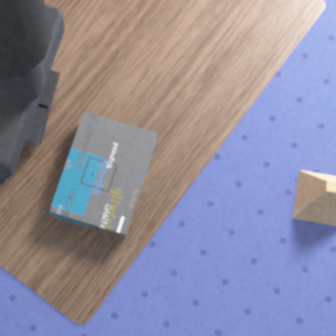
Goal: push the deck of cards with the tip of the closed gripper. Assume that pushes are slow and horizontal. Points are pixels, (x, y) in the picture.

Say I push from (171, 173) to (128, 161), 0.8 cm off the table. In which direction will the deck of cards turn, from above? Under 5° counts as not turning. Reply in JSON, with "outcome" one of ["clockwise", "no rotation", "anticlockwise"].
{"outcome": "anticlockwise"}
